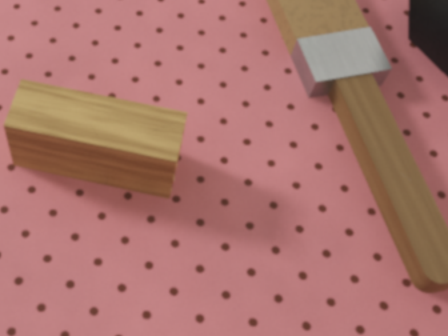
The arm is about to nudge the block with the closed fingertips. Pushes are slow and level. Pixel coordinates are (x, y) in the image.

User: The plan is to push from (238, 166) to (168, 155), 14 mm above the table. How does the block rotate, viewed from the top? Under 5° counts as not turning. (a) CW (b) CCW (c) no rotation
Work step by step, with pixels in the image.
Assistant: In the image, it goes mostly left.
The center of mass is at (96, 139).
The push's line passes through the center of mass.
Pushing left, through the center of mass, slides it with almost no turn.
Answer: c
